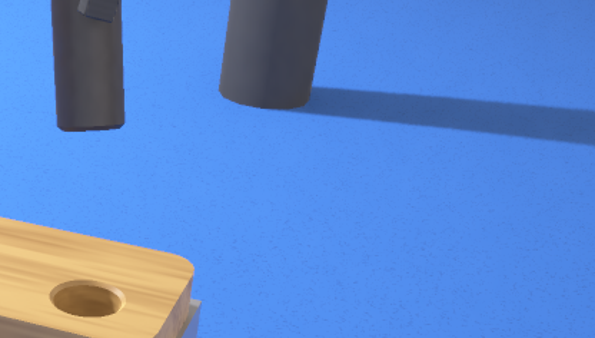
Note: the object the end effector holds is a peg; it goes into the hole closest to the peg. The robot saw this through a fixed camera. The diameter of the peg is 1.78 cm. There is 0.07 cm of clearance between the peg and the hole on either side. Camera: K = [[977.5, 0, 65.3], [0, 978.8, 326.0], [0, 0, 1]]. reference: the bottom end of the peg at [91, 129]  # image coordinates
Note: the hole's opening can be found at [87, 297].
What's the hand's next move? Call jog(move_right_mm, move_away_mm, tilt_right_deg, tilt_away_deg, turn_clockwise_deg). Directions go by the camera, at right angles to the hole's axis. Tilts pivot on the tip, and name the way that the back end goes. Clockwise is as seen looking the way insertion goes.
jog(2.3, -5.5, 6, -16, 0)
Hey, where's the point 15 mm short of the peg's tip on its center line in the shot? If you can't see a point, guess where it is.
[88, 69]
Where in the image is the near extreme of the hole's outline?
[86, 315]
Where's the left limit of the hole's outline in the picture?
[53, 295]
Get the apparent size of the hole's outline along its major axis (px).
68 px
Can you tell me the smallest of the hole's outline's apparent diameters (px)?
33 px
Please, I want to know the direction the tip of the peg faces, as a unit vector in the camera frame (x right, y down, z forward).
[0.05, 0.97, 0.25]
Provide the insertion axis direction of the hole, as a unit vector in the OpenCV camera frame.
[-0.05, 0.86, 0.51]
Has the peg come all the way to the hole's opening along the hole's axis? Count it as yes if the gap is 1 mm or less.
No
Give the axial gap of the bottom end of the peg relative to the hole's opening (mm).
47.0 mm
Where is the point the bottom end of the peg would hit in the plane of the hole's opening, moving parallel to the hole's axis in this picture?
[80, 288]
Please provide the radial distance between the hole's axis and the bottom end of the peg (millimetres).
5.9 mm
